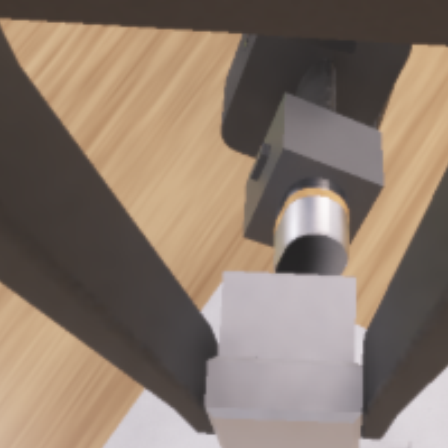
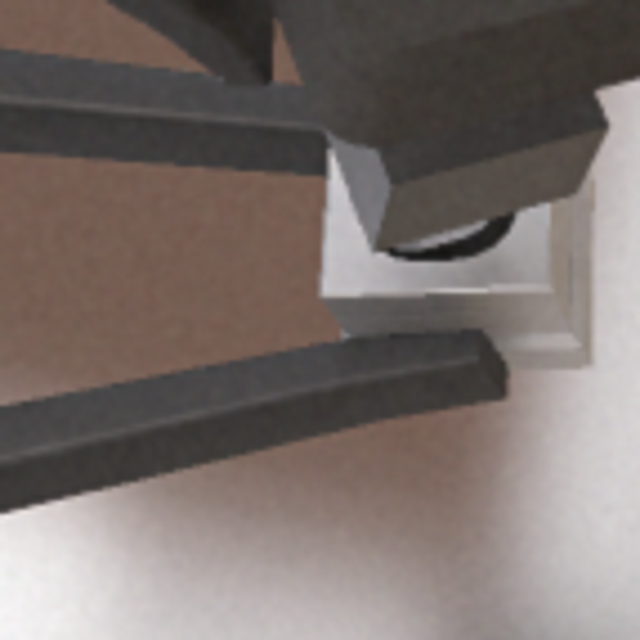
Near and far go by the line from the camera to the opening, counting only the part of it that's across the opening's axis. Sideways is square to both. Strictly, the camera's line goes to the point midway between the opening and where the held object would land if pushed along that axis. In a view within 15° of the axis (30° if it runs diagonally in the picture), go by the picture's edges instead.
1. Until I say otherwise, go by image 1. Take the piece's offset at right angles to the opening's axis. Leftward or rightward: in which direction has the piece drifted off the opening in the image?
Rightward

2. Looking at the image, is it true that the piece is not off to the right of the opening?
No

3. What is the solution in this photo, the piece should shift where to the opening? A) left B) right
A

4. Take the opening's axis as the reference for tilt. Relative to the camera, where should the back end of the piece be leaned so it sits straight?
Toward the camera
